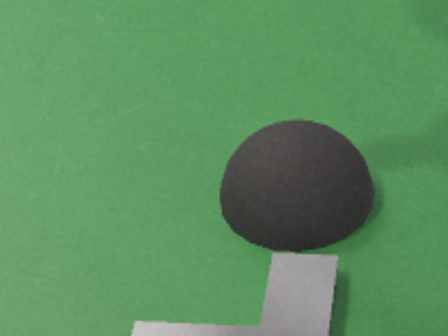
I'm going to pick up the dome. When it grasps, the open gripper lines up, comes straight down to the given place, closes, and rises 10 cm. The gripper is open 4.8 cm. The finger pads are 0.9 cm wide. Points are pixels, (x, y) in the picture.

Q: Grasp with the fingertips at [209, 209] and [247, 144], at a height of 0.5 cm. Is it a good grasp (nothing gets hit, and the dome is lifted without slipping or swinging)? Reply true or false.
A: false
